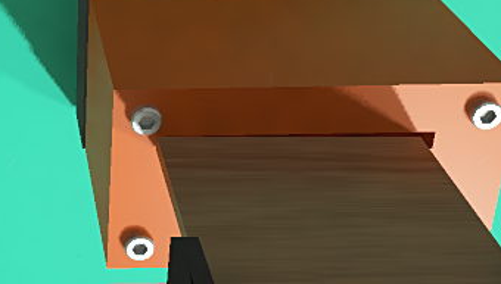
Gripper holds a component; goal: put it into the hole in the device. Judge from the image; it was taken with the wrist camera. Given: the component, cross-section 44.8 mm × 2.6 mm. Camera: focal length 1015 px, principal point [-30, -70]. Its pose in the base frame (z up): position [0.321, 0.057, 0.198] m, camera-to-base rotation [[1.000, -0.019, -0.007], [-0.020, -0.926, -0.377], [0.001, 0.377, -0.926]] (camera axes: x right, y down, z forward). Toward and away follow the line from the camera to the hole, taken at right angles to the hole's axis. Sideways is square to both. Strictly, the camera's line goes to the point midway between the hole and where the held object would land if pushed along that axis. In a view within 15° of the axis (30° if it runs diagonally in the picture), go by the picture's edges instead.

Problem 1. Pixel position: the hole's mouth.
[299, 142]
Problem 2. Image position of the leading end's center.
[287, 142]
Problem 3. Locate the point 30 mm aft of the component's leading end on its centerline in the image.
[348, 261]
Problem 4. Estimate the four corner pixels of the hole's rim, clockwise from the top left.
[166, 136], [435, 131], [432, 148], [165, 153]
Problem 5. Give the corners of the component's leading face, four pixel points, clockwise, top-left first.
[156, 135], [420, 135], [417, 148], [155, 148]
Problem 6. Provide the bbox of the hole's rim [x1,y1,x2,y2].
[165, 131, 435, 153]
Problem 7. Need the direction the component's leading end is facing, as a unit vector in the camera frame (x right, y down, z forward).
[0.00, -0.38, 0.93]
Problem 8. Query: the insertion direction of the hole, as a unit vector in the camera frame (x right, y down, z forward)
[0.00, -0.38, 0.93]
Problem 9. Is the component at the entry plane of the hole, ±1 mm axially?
Yes
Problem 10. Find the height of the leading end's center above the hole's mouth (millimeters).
0.2 mm
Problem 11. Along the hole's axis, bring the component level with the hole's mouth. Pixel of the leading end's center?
[287, 141]
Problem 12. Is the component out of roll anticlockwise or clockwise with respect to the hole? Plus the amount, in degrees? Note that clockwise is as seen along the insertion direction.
Clockwise, 1°
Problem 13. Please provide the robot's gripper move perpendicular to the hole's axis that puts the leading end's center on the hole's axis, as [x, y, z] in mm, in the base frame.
[2.2, -0.2, 0.0]
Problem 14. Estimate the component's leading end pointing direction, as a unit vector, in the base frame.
[0.00, 0.00, -1.00]
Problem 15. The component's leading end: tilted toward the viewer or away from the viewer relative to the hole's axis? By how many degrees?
0°
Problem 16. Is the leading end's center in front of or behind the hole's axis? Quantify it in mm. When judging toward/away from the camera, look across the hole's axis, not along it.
In front, 1.2 mm
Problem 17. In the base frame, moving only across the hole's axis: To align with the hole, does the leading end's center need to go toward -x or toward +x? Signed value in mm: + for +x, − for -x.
2.2
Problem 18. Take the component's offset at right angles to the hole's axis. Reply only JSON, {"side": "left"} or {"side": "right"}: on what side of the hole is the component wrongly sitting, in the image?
{"side": "left"}
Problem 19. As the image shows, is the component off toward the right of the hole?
No
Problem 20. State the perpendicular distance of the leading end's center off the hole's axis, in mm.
2.2 mm
